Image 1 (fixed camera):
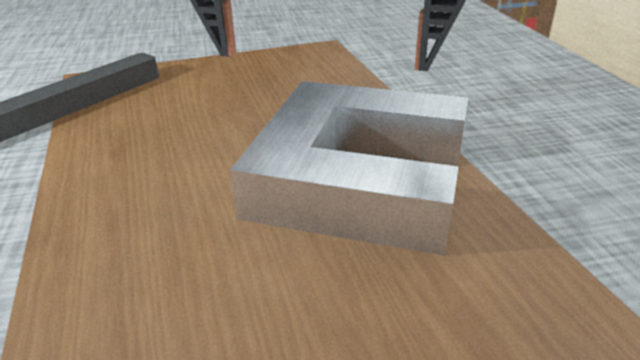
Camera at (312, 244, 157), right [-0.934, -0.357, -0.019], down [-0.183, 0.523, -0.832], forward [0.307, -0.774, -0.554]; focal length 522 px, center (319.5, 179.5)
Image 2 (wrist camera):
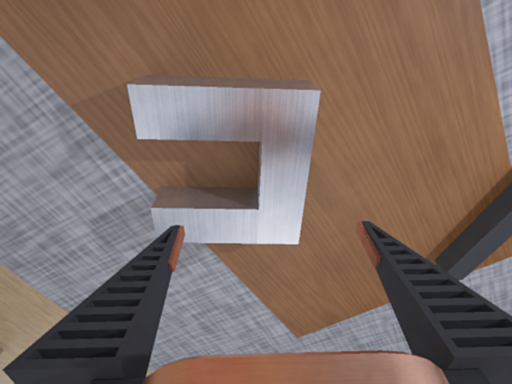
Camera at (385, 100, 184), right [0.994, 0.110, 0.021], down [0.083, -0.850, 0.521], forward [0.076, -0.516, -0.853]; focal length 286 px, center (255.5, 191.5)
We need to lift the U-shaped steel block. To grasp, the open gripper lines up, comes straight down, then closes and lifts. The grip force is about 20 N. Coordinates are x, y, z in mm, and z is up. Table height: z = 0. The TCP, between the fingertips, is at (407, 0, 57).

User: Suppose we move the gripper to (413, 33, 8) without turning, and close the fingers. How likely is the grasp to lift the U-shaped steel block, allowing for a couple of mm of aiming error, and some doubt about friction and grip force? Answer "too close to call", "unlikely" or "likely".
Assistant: too close to call
